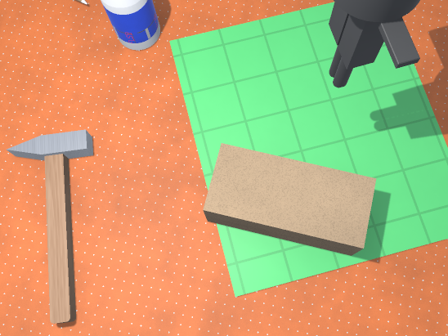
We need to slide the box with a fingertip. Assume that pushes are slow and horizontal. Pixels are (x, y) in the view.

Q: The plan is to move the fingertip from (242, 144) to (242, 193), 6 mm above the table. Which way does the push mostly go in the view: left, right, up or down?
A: down

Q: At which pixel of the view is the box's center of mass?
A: (288, 200)

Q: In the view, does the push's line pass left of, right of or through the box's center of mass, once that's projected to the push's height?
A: Left of it

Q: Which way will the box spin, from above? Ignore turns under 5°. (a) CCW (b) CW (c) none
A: a
